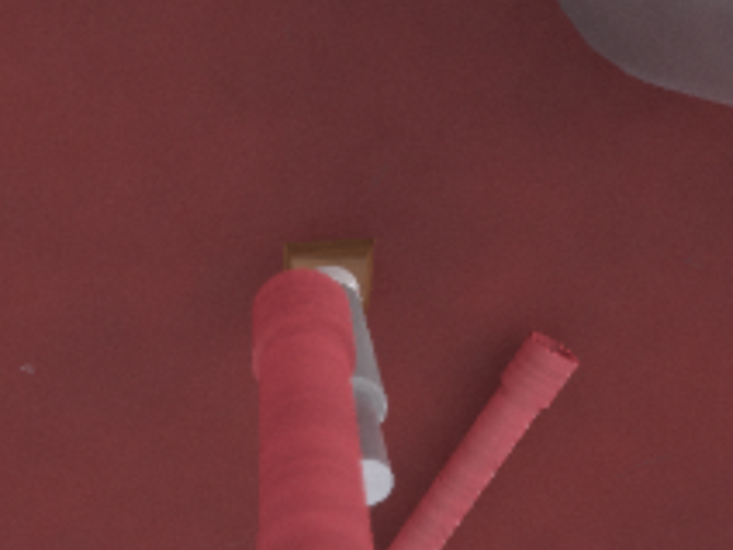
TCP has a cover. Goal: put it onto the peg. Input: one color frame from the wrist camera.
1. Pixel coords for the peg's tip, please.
[364, 483]

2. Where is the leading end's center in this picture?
[301, 311]

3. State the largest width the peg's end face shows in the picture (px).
56

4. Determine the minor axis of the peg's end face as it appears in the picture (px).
45

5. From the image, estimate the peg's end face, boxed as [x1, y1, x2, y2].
[337, 460, 392, 505]

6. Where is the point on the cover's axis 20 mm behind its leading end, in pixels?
[305, 391]

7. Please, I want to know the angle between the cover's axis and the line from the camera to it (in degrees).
29

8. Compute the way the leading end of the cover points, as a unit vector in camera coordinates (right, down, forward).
[0.01, -0.59, 0.80]

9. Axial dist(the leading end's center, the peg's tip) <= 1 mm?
yes

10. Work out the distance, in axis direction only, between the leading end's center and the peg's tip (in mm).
0.6

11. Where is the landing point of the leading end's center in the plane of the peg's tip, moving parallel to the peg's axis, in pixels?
[300, 309]

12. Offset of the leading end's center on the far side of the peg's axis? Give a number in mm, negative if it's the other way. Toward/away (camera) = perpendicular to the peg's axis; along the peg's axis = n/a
-30.9

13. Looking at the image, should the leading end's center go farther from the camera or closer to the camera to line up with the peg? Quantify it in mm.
30.9 mm farther

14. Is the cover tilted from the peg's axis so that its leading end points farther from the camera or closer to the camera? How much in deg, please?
4 deg closer
